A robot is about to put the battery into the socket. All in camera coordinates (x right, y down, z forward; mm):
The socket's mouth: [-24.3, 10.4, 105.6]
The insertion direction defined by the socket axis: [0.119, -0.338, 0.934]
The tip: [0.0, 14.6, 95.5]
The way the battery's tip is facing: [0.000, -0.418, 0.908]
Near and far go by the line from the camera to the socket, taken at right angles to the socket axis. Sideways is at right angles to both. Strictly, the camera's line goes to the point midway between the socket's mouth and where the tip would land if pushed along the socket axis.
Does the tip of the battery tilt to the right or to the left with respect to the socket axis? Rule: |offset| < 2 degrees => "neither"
Left
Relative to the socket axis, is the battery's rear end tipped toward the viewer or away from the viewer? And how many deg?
1 degree away
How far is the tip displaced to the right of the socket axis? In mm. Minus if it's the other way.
+23.0
